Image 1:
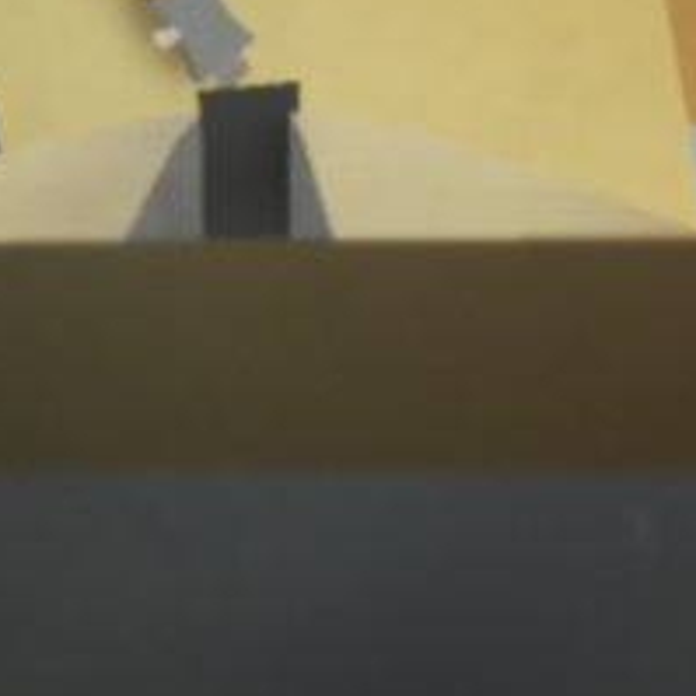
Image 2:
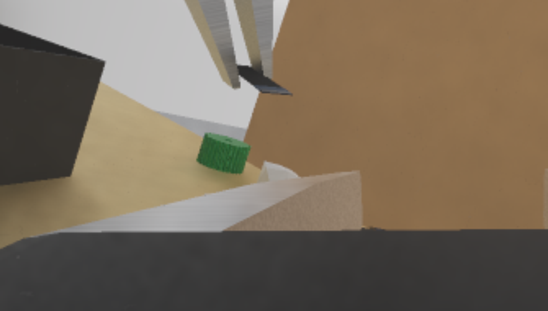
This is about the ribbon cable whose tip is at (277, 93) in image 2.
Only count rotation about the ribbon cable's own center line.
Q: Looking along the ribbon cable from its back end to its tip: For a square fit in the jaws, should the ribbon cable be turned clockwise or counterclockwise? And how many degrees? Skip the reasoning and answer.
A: Clockwise, 20°
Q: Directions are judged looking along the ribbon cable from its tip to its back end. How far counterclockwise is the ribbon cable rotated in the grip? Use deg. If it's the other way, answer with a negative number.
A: -20
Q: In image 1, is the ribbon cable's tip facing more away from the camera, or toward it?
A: Away
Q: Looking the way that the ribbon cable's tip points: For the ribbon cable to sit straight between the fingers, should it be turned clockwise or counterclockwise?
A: Clockwise
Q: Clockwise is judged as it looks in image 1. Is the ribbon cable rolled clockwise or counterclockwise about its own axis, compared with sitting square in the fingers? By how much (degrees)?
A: Counterclockwise, 20°
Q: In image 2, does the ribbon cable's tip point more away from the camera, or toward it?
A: Toward
